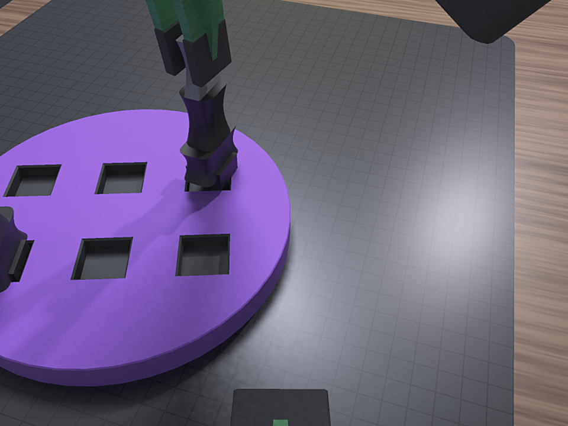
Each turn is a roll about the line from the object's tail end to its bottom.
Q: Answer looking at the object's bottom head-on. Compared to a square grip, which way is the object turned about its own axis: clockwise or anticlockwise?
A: Clockwise

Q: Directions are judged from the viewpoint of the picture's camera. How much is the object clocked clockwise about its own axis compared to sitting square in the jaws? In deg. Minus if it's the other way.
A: -12

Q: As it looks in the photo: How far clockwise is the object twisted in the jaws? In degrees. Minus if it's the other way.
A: -12

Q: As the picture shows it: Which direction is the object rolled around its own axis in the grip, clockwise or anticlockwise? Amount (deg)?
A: Anticlockwise, 12 deg
